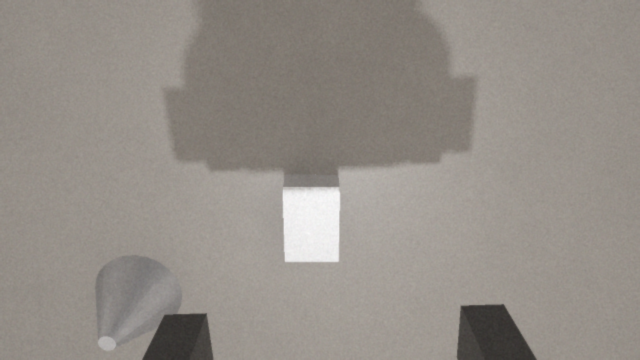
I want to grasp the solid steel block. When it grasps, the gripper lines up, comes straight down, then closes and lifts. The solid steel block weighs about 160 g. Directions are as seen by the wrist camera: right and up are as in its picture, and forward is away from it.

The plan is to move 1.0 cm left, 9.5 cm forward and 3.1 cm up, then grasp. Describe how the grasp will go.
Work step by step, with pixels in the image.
Open fingertips: [233, 218] and [385, 213]
Their height above the table: 0.7 cm
Way in: clear.
The fingers overlap it by 1.0 cm from their tips.
Width at the pads: 2.7 cm
Once gripped, the pads press on it head-on.
Weight: about 160 g
Center of mass: [311, 218], 0.0 cm horizontally from the middle of where it's gripped
The pads can hold that.
Answer: It's held firmly, and lifts cleanly.

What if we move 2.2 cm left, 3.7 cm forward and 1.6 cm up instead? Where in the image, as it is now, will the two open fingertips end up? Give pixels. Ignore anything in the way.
[178, 268] and [376, 262]
